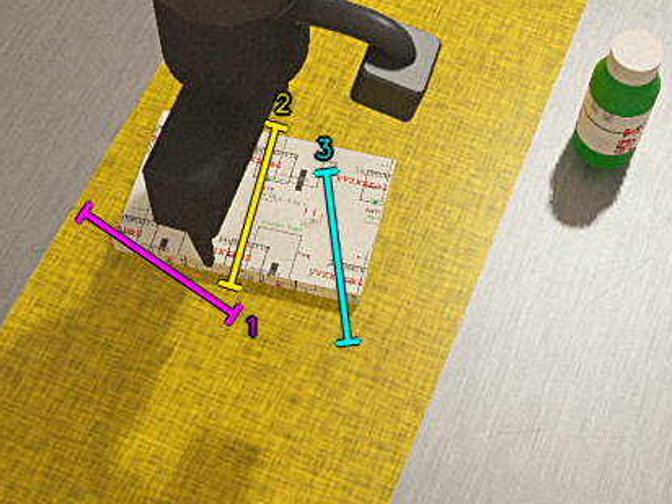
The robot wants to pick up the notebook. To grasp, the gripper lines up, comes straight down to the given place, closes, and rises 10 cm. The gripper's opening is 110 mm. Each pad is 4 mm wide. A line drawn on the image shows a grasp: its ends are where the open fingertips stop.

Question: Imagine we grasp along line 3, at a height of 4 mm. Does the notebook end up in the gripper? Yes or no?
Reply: No
